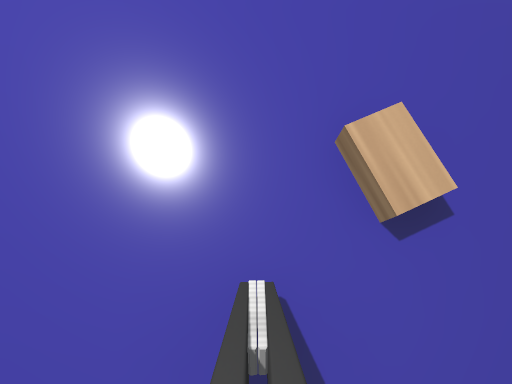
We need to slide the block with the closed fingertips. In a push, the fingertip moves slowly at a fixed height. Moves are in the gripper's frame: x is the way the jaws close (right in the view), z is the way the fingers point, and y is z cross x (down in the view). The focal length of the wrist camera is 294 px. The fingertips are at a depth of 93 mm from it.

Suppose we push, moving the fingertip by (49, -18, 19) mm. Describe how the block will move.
It slides, and turns counterclockwise by about 25° (seen from above).
